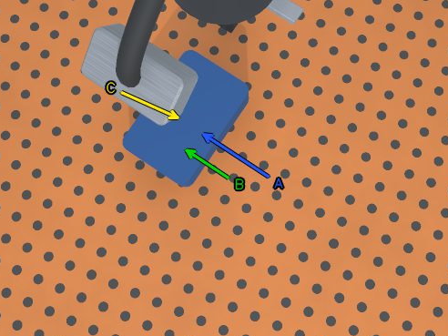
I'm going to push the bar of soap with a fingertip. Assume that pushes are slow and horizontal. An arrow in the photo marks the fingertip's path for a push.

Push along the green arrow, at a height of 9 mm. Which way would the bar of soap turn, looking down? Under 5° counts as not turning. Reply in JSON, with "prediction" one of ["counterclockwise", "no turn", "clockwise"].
{"prediction": "clockwise"}
